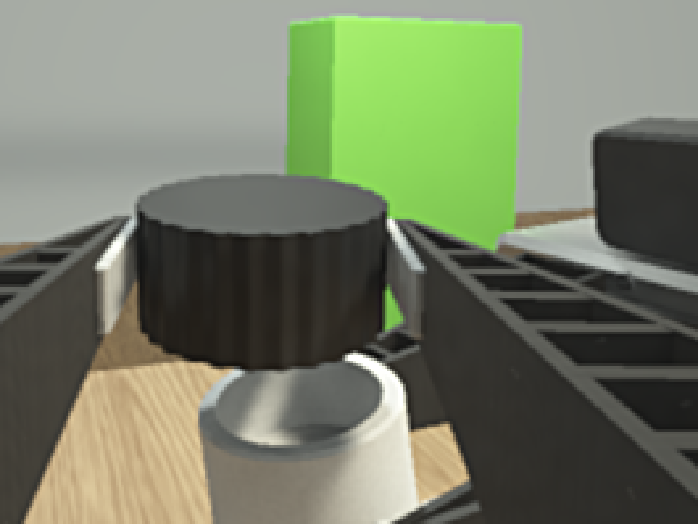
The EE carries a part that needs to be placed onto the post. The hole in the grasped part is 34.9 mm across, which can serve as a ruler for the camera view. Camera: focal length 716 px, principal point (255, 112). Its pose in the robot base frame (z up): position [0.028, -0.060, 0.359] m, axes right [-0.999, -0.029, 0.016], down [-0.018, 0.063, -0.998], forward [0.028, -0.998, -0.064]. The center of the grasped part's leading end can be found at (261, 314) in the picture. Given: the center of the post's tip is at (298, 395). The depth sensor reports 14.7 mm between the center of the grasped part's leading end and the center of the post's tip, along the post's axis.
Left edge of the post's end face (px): (200, 409)
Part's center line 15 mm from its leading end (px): (261, 224)
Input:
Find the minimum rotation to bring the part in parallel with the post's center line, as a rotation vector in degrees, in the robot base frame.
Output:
[0, 8, 0]
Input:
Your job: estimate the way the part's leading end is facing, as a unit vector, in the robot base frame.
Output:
[-0.01, -0.05, -1.00]
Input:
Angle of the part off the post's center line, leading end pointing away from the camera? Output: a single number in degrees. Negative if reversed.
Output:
0
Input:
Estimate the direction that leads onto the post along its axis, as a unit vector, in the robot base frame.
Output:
[-0.15, -0.05, -0.99]
